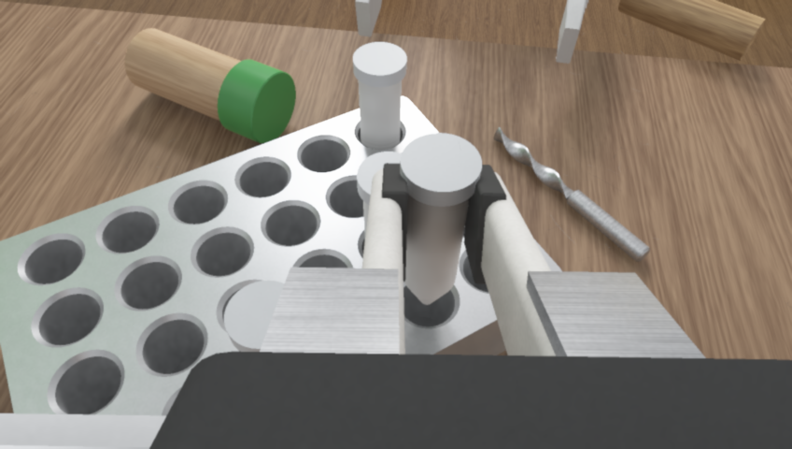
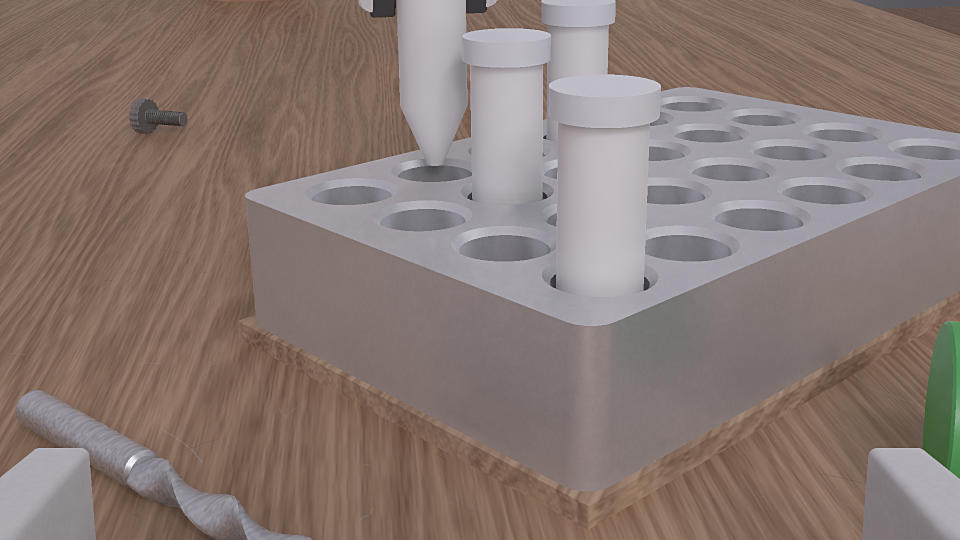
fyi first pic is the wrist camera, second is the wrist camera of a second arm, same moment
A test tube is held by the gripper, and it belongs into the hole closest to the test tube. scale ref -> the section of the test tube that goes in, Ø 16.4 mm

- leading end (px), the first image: (426,299)
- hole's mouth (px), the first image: (427,299)
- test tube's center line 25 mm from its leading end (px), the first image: (431,255)
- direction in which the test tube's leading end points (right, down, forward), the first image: [-0.01, 0.62, 0.79]
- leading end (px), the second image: (435,163)
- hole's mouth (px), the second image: (435,169)
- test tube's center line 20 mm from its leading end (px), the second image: (433,83)
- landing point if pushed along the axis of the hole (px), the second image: (435,168)
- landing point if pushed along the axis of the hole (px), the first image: (426,301)
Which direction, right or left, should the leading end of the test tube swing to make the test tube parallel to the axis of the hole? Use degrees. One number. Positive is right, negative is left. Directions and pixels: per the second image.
0
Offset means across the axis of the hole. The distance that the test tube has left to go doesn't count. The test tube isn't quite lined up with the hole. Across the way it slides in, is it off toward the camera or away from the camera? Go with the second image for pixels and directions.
away
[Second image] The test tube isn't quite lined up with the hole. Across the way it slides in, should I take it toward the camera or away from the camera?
toward
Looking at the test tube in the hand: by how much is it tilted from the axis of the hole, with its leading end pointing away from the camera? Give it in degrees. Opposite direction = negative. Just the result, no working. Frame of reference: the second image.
0
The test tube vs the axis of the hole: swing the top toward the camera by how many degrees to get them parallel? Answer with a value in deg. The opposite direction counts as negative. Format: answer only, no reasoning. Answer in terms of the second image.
0
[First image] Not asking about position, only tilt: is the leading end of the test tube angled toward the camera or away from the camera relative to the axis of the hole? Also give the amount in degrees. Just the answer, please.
0°
